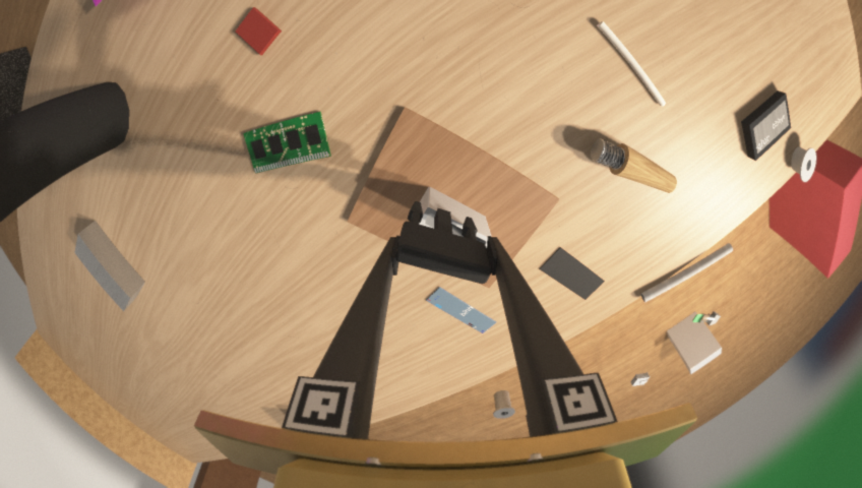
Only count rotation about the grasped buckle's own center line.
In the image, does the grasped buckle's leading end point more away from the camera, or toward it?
away
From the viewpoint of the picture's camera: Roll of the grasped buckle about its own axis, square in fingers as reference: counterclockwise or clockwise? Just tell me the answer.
clockwise
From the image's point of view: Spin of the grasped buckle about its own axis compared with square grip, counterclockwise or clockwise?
clockwise
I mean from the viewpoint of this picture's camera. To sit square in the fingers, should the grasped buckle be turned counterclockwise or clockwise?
counterclockwise
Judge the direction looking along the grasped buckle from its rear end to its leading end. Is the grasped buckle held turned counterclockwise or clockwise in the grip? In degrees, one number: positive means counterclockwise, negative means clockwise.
-18.1
